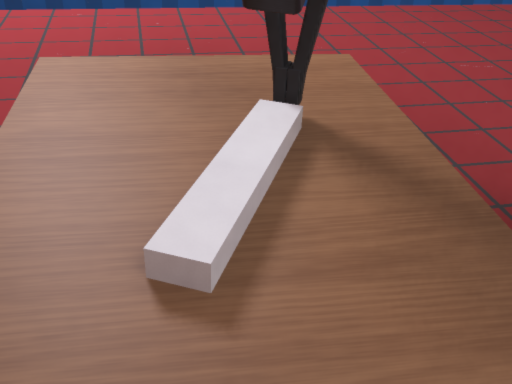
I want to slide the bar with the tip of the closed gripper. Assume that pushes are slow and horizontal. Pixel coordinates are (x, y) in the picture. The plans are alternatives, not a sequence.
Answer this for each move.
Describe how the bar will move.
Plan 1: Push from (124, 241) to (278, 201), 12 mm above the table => It slides, and turns counterclockwise by about 35° (seen from above).
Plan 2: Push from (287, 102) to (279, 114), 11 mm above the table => It slides along with almost no turn.
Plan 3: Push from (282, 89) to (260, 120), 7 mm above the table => It slides along with almost no turn.
